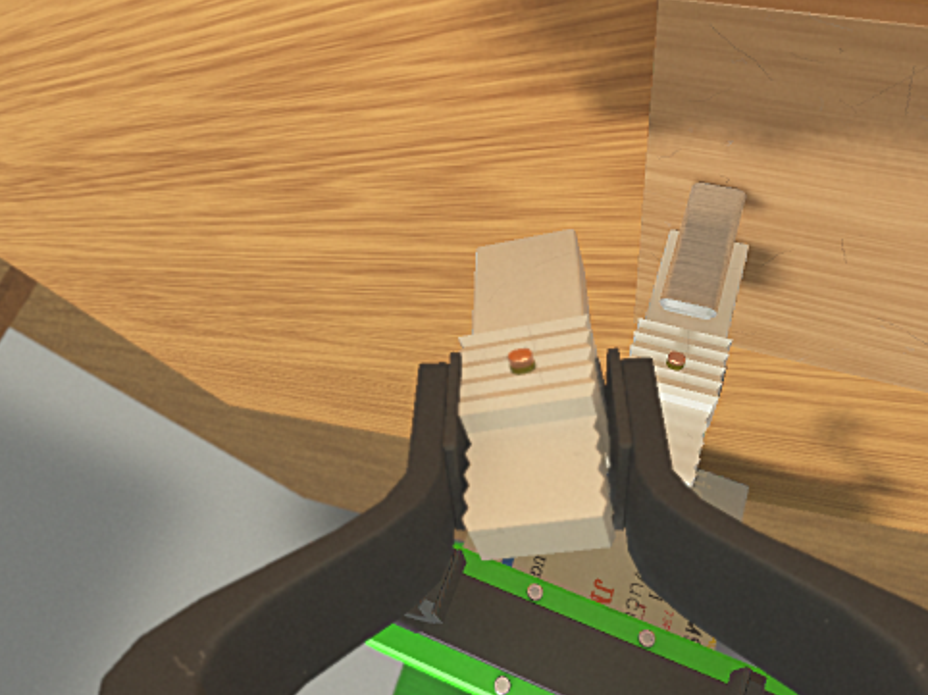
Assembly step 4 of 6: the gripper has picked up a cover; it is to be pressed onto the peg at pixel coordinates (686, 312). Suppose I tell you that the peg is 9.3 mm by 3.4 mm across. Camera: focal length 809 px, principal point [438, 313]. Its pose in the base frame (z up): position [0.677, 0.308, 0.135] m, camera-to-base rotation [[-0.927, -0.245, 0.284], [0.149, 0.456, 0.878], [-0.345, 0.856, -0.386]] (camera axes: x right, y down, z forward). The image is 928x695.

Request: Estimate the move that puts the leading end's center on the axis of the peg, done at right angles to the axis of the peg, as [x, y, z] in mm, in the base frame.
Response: [-23.6, 16.7, 0.0]

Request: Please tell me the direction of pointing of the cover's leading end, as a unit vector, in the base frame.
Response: [0.31, 0.36, -0.88]

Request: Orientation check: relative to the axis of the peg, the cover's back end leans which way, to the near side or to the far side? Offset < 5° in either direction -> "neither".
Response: near side

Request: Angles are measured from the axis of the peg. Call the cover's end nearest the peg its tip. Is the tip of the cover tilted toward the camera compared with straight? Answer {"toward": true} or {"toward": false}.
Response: {"toward": false}

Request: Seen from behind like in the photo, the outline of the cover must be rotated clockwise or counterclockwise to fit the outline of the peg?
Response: clockwise

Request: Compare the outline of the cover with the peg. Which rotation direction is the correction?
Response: Clockwise

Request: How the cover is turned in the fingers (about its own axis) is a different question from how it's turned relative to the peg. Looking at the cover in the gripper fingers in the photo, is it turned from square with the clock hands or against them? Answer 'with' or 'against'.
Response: against

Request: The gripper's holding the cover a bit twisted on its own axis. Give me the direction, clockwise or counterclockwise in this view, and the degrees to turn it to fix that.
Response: Clockwise, 11.2°

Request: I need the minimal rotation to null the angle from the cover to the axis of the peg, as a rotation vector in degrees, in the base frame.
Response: [-21, 19, 0]

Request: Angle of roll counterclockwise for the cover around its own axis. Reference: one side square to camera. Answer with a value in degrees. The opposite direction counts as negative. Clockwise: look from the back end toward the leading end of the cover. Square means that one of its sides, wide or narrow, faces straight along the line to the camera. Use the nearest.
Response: 11.2

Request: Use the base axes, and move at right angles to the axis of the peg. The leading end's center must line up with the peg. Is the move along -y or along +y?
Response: +y

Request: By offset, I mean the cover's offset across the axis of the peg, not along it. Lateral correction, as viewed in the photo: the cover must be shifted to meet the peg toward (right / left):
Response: Right

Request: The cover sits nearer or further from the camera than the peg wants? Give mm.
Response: Nearer, 14.1 mm.

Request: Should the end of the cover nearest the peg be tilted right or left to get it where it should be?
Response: right

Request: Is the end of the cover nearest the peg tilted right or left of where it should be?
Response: left
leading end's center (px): [530, 260]
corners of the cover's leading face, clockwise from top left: [475, 246], [574, 226], [585, 273], [490, 291]
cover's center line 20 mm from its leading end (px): [533, 354]
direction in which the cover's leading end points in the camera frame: [0.06, -0.67, 0.74]
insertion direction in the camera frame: [0.35, -0.86, 0.39]
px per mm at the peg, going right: 6.4
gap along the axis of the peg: 6.5 mm
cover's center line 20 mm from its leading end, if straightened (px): [488, 378]
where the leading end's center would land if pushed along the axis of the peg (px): [543, 225]
